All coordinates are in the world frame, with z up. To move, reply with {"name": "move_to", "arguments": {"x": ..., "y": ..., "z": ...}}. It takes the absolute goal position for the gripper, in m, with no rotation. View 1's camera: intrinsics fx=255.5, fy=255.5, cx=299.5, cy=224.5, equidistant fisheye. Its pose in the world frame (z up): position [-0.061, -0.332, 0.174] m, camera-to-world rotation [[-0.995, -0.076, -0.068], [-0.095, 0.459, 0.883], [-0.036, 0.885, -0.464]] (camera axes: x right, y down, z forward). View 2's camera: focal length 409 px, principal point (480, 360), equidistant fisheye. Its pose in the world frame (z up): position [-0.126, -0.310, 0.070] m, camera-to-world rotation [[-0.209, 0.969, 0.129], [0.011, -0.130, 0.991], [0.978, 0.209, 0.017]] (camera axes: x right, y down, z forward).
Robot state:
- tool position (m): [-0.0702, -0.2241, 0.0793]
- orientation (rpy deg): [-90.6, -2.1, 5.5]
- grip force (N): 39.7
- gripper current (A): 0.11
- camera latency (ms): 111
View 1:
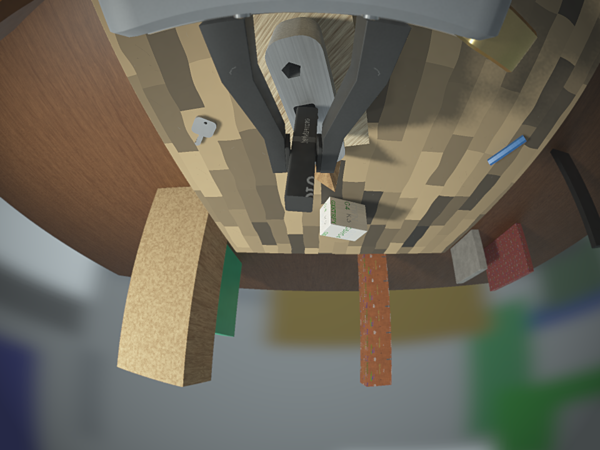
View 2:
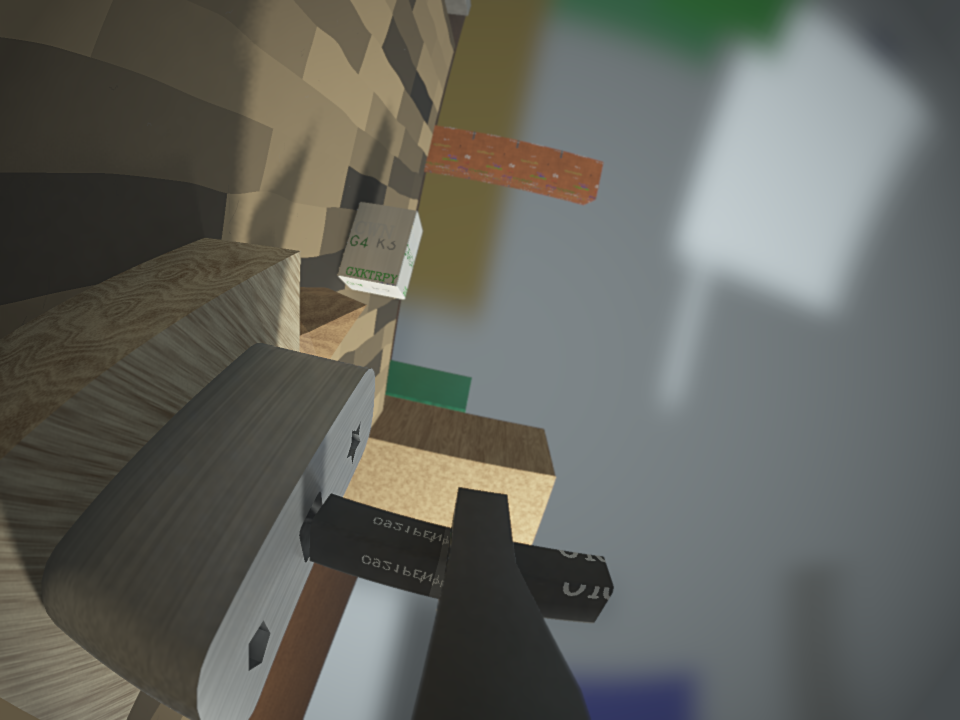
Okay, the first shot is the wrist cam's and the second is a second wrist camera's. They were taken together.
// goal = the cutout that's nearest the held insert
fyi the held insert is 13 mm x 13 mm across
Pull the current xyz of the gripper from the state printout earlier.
[-0.0702, -0.2241, 0.0793]
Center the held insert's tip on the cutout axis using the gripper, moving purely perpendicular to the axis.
{"name": "move_to", "arguments": {"x": -0.0694, "y": -0.2242, "z": 0.0793}}
